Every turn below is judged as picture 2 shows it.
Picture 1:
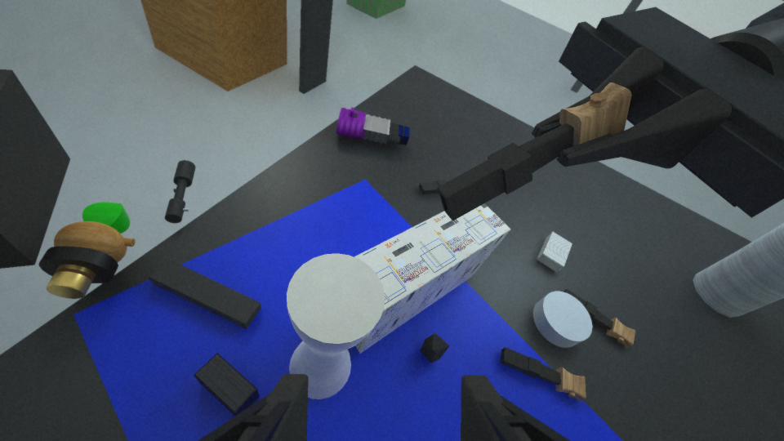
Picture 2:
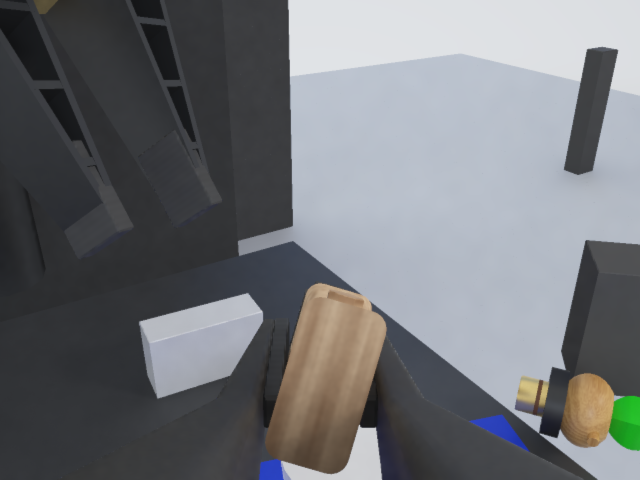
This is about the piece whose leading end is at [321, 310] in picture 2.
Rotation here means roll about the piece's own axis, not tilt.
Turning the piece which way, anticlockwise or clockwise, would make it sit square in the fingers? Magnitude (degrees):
Anticlockwise, 16°
